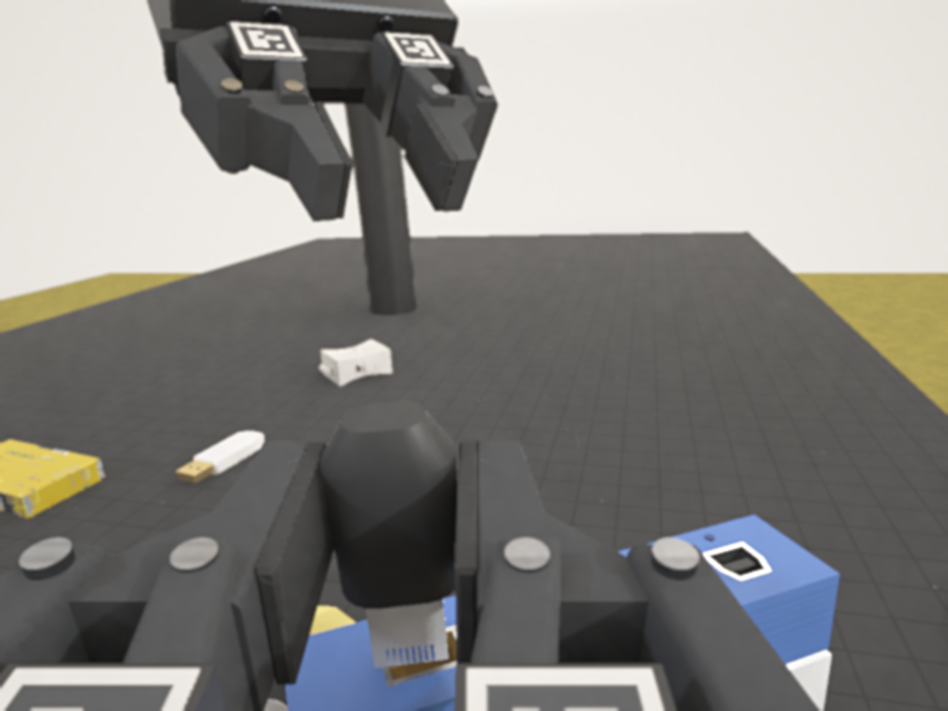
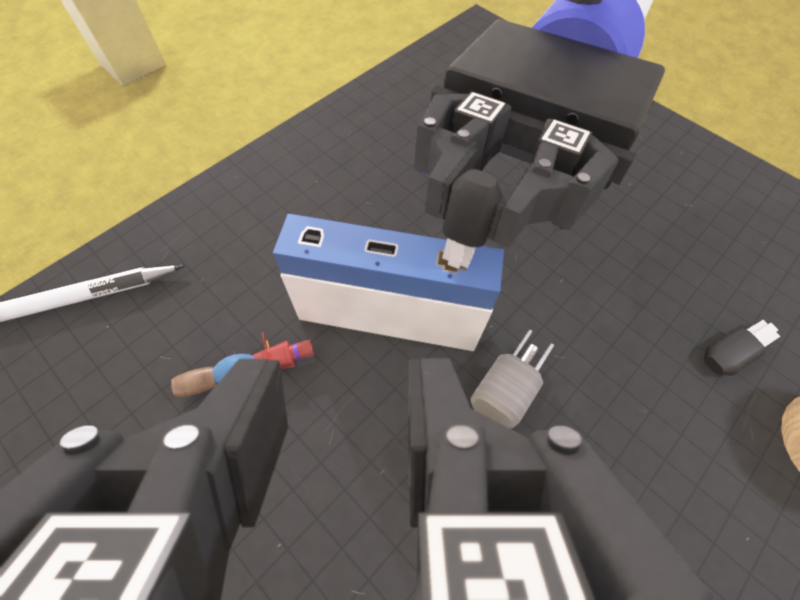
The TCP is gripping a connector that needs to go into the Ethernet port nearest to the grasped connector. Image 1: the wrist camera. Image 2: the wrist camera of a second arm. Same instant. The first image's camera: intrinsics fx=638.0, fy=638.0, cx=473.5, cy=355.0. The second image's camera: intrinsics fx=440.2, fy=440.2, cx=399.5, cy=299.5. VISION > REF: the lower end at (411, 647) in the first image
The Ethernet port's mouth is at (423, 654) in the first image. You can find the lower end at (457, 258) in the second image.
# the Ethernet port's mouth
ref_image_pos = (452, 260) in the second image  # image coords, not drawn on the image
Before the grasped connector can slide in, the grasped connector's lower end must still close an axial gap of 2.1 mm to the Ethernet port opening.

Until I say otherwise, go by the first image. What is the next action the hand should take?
Swing the connector's rear end 8° to the far side, pivoting on its lower end. Roll it 13° counterclockwise, as seen from its rear end. Move the connector 2 mm right. Then push it straight in.
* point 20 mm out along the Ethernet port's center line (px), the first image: (414, 550)
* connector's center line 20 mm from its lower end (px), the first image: (399, 553)
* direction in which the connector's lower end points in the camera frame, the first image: [0.04, 0.90, 0.43]
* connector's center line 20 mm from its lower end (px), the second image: (466, 225)
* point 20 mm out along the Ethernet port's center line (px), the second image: (458, 232)
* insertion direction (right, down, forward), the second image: [-0.02, 0.47, 0.88]
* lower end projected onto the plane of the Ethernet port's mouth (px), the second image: (456, 260)
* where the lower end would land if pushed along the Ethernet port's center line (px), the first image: (412, 657)
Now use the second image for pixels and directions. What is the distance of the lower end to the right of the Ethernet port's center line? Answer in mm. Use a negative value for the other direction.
2
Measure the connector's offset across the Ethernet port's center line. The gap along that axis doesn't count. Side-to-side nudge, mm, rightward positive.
-2 mm
